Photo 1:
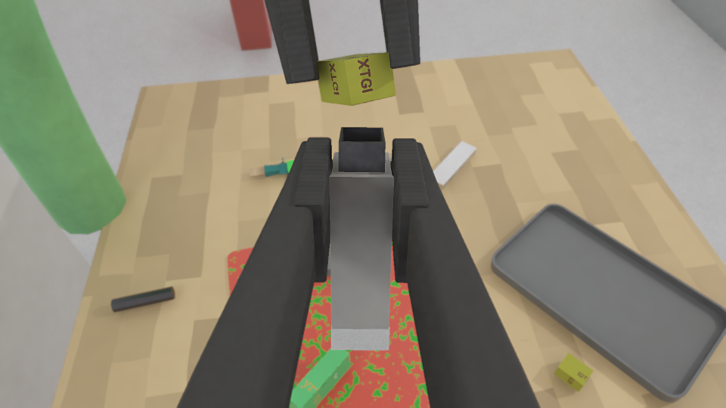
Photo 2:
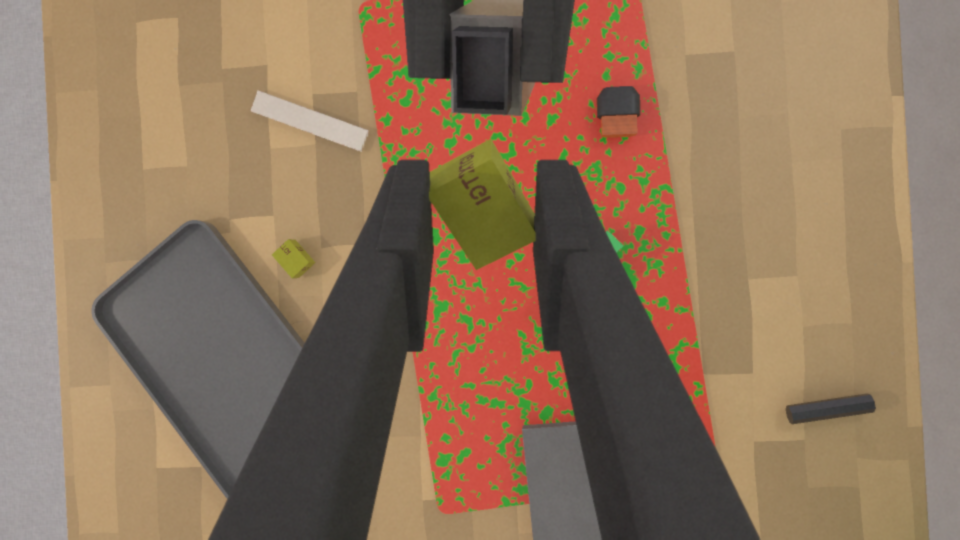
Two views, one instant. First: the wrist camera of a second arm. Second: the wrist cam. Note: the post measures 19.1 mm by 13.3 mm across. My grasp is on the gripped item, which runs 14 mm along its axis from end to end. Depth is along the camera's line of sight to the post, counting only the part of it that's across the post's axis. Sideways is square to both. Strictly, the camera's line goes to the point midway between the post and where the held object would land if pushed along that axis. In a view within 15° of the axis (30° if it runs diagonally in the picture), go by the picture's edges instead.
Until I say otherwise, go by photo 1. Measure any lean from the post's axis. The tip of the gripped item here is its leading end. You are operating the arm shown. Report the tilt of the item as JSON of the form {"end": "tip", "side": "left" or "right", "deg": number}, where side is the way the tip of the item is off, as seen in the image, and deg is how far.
{"end": "tip", "side": "right", "deg": 9.0}
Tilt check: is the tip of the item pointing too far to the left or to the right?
right
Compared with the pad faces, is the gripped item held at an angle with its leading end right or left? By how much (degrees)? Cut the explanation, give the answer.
0.0°
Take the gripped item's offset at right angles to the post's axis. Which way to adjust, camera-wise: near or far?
Near.
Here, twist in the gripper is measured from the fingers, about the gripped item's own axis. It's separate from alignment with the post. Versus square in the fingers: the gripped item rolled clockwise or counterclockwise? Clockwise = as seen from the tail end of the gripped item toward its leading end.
counterclockwise
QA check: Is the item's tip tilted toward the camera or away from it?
The tip is tilted 2.3° toward the camera.
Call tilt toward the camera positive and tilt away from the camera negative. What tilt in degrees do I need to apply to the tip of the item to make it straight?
-2.3°
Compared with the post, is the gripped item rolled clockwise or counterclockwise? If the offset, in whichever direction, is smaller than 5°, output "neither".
counterclockwise
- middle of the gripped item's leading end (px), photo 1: (357, 99)
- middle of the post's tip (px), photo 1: (362, 134)
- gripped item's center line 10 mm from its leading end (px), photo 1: (353, 69)
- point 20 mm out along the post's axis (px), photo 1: (362, 65)
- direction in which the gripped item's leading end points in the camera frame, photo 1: [0.14, 0.93, 0.33]
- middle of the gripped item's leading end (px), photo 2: (483, 192)
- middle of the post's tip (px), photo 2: (480, 73)
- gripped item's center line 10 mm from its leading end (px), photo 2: (483, 209)
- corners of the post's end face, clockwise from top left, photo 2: (452, 30), (508, 32), (507, 114), (453, 112)
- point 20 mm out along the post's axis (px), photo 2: (465, 92)
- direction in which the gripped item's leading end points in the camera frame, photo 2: [-0.01, -0.49, 0.87]
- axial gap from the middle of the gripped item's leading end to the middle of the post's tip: 5 mm
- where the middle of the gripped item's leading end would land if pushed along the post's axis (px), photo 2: (486, 185)
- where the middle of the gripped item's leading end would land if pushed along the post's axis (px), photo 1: (357, 114)
